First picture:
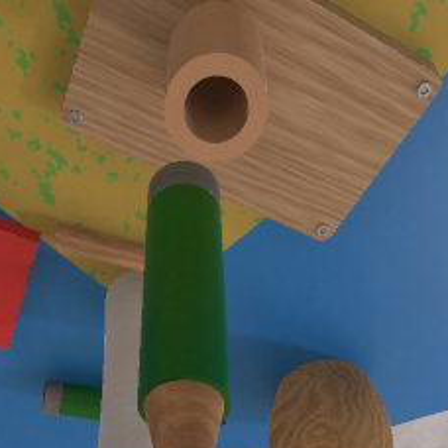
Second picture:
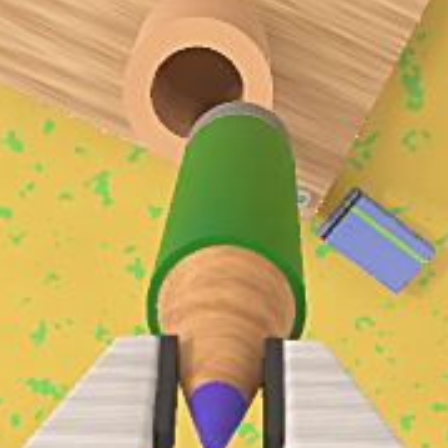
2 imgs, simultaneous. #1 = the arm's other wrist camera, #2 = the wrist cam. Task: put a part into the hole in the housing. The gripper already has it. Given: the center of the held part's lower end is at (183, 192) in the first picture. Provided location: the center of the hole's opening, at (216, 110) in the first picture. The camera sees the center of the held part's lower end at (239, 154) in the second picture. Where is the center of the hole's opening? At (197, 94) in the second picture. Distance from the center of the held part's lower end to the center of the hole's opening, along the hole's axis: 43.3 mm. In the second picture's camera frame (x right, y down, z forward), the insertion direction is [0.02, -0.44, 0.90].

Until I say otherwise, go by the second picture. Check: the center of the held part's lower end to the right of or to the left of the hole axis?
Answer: Right
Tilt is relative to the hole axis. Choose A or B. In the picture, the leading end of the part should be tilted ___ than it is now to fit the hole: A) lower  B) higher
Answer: B
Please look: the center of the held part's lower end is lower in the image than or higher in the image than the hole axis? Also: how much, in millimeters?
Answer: 0.2 mm higher
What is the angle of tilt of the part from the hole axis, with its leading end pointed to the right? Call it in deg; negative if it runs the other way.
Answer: 1
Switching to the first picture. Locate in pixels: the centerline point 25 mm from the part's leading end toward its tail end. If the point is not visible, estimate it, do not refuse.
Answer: (183, 255)
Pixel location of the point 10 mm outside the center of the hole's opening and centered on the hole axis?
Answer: (216, 127)
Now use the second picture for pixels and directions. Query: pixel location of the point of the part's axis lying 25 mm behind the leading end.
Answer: (236, 195)
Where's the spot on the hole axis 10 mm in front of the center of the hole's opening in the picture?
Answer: (196, 106)
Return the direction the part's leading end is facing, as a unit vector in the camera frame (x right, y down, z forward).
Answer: [0.04, -0.41, 0.91]
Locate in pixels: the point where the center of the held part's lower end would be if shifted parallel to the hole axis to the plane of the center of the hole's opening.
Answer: (239, 93)
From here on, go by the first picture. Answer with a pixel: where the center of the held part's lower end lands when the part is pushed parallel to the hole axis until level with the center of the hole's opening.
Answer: (187, 111)
